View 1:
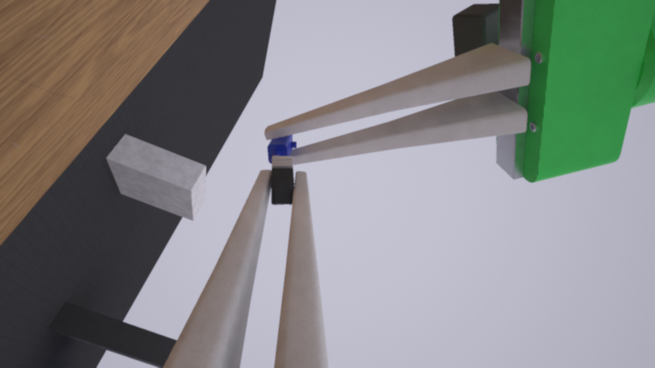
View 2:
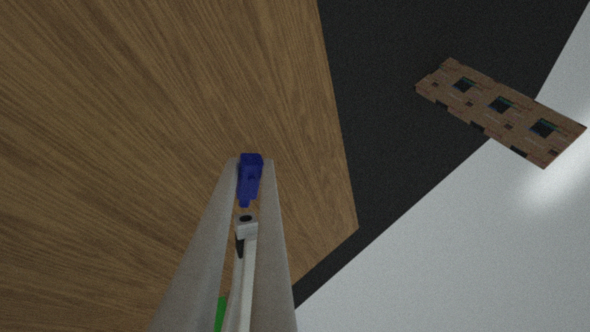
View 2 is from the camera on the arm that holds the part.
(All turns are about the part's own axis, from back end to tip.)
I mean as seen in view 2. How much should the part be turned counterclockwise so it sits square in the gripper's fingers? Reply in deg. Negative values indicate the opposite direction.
-12
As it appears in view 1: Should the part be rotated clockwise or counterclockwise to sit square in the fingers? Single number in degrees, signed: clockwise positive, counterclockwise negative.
-12
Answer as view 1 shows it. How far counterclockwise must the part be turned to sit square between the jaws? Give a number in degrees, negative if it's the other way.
12
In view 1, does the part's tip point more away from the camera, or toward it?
Toward
